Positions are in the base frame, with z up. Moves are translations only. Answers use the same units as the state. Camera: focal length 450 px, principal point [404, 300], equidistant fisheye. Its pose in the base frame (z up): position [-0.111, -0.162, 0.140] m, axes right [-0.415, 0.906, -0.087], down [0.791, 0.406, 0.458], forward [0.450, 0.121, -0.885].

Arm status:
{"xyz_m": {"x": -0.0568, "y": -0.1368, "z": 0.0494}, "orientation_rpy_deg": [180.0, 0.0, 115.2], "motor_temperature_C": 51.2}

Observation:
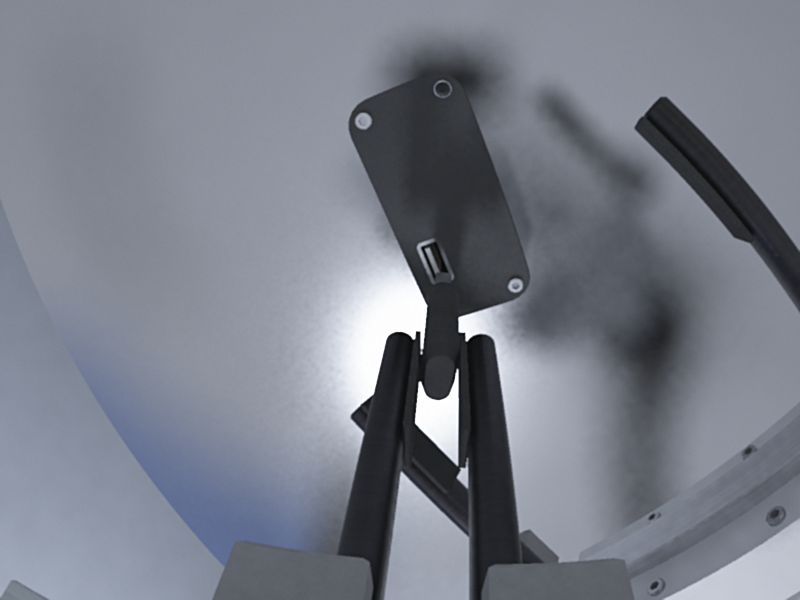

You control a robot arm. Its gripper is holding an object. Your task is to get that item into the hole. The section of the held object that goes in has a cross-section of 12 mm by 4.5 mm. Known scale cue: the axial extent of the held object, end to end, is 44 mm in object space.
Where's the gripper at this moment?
{"x": -0.0568, "y": -0.1368, "z": 0.0494}

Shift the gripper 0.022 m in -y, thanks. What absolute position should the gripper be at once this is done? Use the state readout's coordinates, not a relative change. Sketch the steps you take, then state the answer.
Now at {"x": -0.0568, "y": -0.1368, "z": 0.0494}
Move by {"x": 0.0000, "y": -0.0220, "z": 0.0000}
x: -0.0568 + 0.0000 = -0.0568
y: -0.1368 - 0.0220 = -0.1588
z: 0.0494 + 0.0000 = 0.0494
So: {"x": -0.0568, "y": -0.1588, "z": 0.0494}
